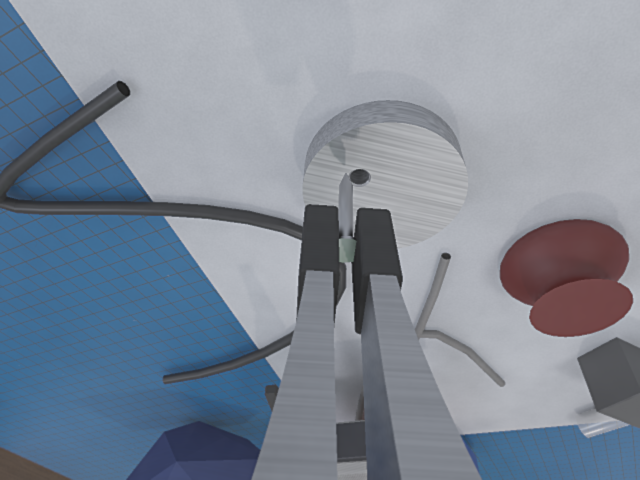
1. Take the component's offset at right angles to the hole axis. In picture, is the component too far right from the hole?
No
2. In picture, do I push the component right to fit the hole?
Yes
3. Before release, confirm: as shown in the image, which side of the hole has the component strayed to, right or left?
Left
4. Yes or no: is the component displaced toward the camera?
Yes
